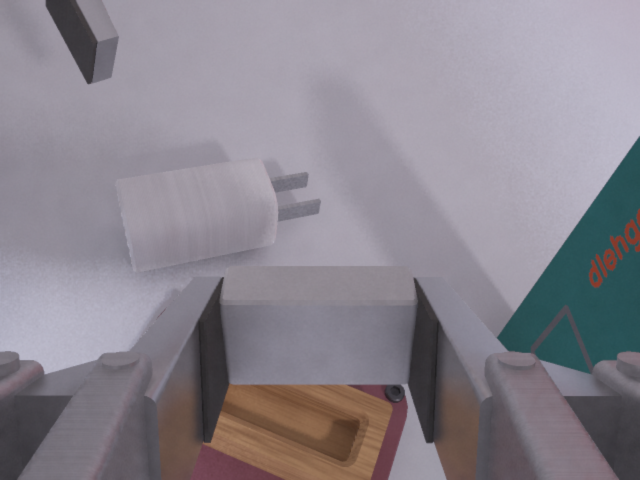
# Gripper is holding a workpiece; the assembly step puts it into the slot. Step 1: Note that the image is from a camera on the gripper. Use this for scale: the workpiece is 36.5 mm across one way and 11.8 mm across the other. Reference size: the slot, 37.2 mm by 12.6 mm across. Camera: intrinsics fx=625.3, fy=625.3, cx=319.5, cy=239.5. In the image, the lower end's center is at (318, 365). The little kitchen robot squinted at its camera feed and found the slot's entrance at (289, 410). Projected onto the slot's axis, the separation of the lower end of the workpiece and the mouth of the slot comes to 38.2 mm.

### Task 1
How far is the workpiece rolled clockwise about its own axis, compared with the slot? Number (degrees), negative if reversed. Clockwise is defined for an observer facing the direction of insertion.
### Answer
-19.5

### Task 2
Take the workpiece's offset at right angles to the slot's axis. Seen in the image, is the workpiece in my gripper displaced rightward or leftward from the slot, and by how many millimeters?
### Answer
Rightward, 4 mm

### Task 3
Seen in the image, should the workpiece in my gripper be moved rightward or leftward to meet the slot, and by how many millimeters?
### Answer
Leftward, 4 mm

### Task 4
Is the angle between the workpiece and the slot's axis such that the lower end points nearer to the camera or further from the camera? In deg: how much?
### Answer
16.6° nearer

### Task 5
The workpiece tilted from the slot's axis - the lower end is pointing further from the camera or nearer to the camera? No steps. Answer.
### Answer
Nearer

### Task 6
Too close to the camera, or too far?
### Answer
Too close.

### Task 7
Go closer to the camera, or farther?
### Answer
Farther.

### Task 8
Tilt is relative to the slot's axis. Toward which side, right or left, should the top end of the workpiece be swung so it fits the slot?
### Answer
right

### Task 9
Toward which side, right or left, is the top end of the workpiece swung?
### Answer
left
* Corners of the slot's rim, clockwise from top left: (234, 364), (363, 417), (347, 461), (213, 404)
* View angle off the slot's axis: 23.0°
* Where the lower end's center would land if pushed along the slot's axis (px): (300, 433)
